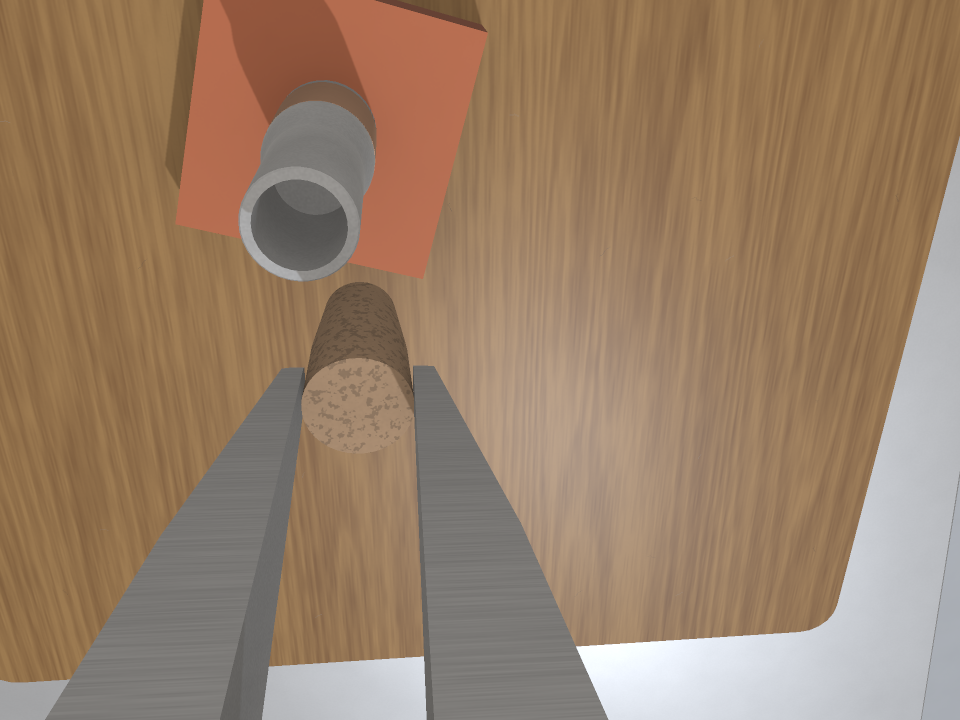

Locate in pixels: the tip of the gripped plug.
(360, 314)

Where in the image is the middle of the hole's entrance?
(299, 226)

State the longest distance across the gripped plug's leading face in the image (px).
71 px

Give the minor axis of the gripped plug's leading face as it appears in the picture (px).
63 px

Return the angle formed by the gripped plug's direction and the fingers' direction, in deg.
1°

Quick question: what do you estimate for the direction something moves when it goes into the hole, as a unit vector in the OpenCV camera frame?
[-0.09, -0.46, 0.88]

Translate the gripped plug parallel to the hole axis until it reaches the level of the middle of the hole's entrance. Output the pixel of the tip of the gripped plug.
(360, 310)

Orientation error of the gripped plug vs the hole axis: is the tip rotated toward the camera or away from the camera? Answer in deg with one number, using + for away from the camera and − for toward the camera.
-1

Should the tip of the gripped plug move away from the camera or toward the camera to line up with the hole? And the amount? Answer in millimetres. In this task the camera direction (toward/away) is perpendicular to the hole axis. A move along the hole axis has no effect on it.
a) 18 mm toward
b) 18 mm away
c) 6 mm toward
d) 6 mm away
a

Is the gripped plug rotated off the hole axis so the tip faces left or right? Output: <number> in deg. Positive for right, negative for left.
-1

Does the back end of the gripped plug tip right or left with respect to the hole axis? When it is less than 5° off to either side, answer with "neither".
neither
